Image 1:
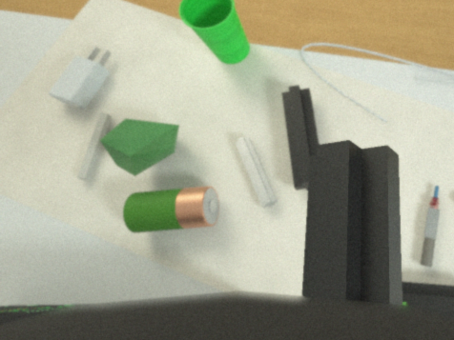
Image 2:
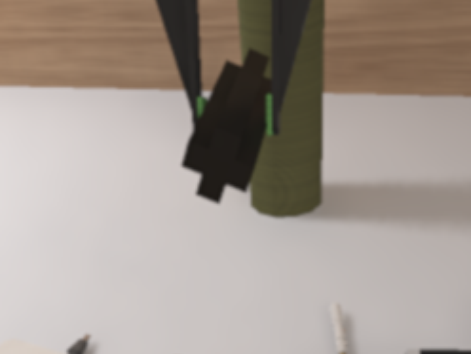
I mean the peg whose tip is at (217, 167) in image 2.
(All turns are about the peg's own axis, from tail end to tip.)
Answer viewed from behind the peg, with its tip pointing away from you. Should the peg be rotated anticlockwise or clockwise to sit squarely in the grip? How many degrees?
clockwise, 23°

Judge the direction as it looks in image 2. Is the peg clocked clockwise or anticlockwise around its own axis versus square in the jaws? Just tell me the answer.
clockwise

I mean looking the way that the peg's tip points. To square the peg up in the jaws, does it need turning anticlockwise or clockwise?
clockwise

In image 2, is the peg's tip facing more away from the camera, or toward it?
toward

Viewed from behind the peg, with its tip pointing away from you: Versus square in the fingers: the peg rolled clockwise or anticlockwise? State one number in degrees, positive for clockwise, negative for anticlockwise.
-23
